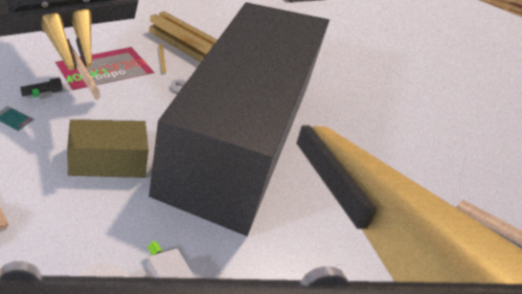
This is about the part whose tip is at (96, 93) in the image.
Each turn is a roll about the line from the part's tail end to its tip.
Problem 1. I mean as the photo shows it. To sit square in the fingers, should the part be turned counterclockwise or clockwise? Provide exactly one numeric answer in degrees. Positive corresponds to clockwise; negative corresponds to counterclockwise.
12.3
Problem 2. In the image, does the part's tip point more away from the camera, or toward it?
Toward
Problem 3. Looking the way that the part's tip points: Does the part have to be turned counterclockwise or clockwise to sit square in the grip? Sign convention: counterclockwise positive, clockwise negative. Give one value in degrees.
12.3
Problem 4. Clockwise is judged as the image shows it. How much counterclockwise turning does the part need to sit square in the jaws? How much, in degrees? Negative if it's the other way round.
-12.3
